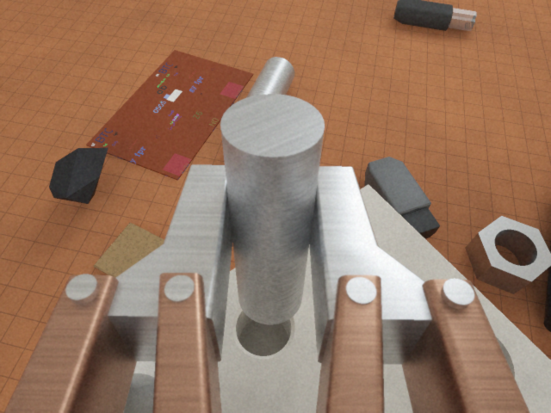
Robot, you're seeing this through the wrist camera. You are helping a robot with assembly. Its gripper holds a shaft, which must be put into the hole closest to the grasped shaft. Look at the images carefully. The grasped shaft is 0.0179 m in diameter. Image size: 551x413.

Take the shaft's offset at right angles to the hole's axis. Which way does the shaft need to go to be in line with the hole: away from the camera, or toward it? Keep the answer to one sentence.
It needs to go toward the camera.
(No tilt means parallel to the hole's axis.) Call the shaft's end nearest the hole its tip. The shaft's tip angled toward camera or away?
toward
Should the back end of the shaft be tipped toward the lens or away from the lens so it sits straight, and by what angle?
Toward the lens, 9°
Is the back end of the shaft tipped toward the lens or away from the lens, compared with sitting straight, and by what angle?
Away from the lens, 9°
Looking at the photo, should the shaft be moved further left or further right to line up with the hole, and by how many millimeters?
Further left, 2.0 mm
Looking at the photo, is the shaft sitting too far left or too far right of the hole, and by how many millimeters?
Too far right, 2.0 mm
